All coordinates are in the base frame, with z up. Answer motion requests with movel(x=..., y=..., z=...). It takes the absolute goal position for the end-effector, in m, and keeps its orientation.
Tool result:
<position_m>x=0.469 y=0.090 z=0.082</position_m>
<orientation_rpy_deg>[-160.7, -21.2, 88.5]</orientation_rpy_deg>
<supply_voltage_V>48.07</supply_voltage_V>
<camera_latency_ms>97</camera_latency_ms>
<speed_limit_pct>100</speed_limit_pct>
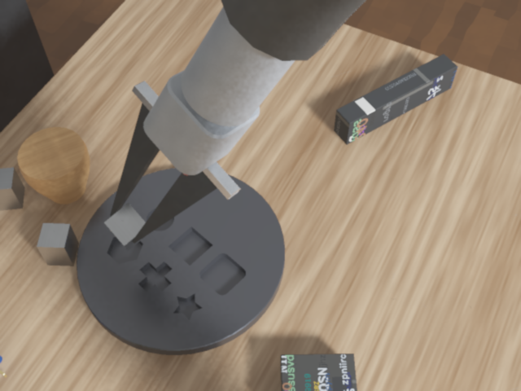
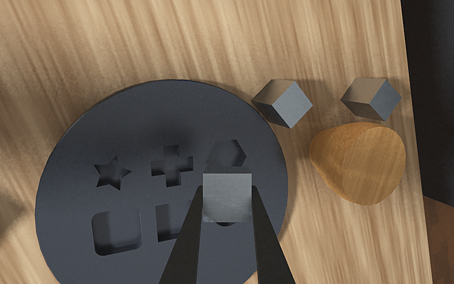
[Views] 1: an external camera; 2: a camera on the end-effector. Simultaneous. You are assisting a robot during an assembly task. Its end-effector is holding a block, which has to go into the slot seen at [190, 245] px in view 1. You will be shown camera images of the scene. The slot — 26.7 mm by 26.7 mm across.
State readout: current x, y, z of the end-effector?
x=0.469 y=0.090 z=0.082
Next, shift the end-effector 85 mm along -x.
movel(x=0.384, y=0.090, z=0.082)
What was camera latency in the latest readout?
97 ms
